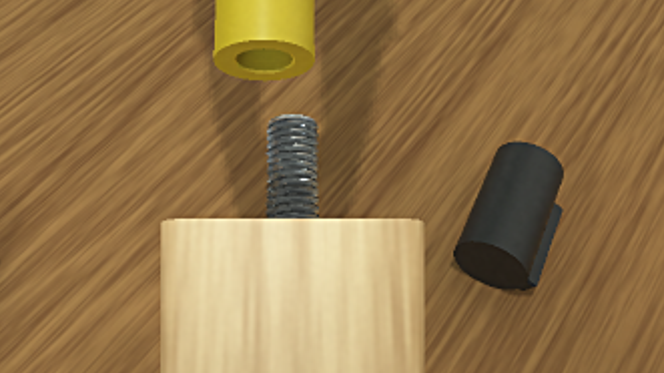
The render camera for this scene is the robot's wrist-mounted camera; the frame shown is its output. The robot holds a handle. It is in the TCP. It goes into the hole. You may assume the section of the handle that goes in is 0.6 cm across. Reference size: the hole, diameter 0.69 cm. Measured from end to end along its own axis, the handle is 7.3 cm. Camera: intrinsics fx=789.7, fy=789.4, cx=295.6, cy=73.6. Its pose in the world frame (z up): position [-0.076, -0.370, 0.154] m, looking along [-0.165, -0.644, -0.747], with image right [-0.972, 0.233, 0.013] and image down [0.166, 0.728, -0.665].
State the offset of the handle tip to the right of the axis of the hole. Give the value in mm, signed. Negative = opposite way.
+3.3
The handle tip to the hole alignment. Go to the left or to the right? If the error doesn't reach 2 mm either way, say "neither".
Left
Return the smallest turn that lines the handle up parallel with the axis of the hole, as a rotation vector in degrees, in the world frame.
[-4, 1, 0]
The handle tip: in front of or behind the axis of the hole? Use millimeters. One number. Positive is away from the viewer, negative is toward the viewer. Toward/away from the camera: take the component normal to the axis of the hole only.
-2.7
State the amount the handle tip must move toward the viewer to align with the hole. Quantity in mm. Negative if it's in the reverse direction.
-2.7
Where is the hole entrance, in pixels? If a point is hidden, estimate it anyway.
x=264, y=61
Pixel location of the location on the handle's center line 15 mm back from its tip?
x=292, y=254
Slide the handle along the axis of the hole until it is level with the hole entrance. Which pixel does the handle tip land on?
x=291, y=52
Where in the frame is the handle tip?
x=292, y=123
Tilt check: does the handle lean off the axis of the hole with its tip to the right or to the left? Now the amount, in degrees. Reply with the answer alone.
1 degree right
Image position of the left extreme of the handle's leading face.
x=267, y=123
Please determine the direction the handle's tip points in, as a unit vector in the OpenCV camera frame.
[0.00, -0.89, 0.45]
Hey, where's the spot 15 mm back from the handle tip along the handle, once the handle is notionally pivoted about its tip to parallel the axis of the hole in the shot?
x=293, y=256
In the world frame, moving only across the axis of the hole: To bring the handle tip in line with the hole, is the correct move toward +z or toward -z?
-z
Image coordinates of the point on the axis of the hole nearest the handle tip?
x=263, y=131
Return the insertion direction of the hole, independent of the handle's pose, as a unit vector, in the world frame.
[-0.21, -0.92, 0.32]
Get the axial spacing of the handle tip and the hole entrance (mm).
9.0
